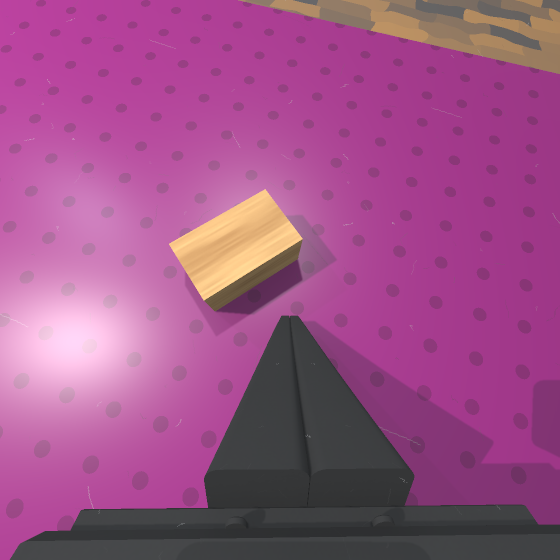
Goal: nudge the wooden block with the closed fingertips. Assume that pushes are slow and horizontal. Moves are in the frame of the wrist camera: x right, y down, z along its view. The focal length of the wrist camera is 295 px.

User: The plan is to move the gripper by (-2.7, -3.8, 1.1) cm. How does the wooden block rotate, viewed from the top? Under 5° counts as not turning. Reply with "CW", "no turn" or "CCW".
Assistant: no turn

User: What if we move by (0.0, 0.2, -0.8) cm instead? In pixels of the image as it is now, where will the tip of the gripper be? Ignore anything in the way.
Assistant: (289, 333)

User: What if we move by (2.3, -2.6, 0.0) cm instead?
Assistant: (331, 278)
